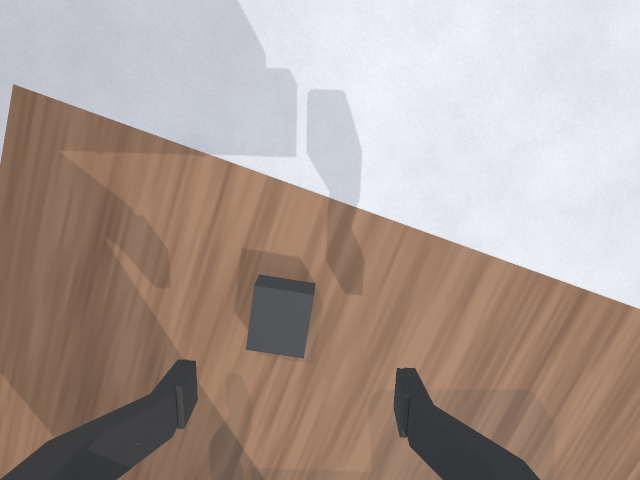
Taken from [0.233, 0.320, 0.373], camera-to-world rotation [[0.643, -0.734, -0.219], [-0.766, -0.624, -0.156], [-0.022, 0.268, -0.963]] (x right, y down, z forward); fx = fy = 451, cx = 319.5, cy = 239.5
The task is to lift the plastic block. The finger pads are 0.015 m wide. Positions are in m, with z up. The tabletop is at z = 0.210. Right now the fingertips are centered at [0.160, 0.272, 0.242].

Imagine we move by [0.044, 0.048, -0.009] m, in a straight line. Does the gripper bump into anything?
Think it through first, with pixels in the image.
Path of the gripper's tip: [295, 383] to [269, 187]
Height above the table: 0.032 m to 0.022 m
Nothing is in the way.
Answer: No
